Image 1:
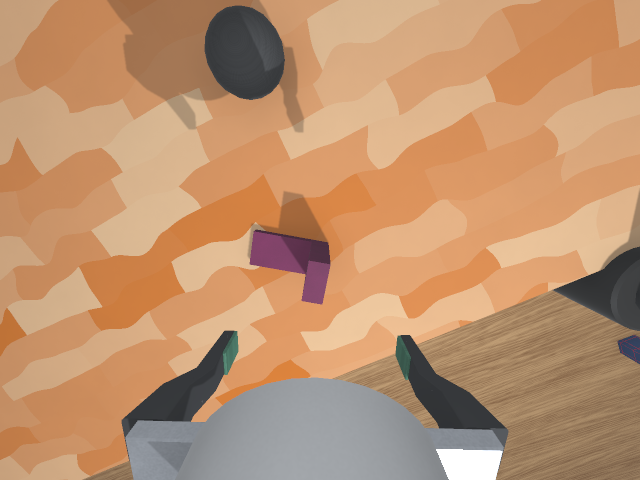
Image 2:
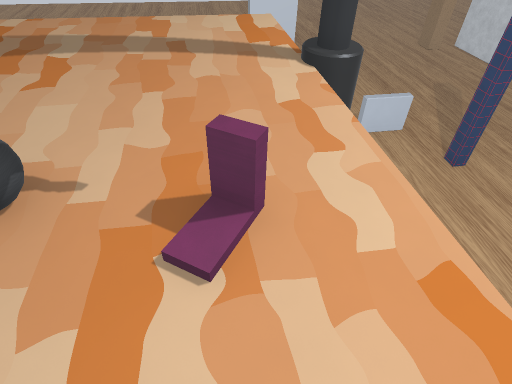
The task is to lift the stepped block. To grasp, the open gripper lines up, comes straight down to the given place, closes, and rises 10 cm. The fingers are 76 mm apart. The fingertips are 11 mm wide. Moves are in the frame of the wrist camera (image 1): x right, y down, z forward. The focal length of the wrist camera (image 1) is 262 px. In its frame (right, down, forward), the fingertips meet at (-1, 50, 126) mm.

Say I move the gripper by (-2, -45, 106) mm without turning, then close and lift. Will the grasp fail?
Yes
